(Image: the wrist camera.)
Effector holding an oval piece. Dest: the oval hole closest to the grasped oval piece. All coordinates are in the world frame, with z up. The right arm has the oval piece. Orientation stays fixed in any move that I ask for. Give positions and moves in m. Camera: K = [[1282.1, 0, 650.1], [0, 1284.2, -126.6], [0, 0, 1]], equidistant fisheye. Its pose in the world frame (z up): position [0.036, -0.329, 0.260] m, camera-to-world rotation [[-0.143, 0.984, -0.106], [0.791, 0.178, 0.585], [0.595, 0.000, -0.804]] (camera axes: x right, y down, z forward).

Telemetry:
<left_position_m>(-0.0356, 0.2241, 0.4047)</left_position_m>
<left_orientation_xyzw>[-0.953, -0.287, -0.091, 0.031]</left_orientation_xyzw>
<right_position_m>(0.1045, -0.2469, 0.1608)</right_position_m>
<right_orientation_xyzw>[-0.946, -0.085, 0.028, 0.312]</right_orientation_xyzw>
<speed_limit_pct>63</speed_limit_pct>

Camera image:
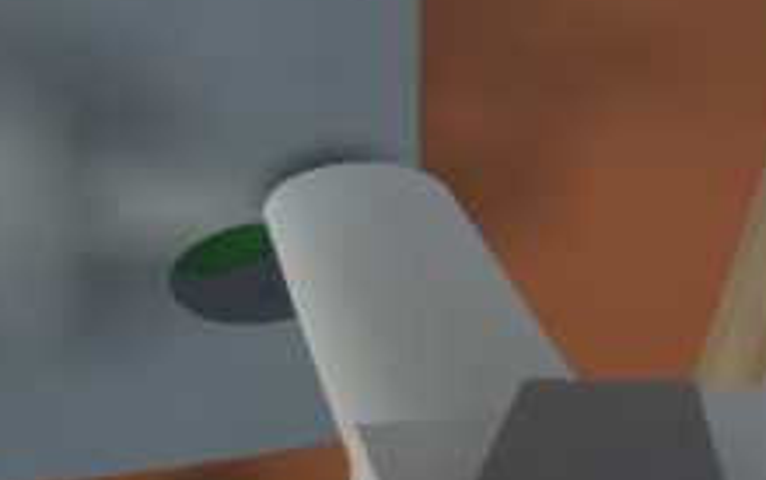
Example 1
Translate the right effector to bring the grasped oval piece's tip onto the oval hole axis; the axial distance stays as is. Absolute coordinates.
(0.1178, -0.2619, 0.1608)
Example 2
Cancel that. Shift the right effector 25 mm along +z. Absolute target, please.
(0.1045, -0.2469, 0.1858)
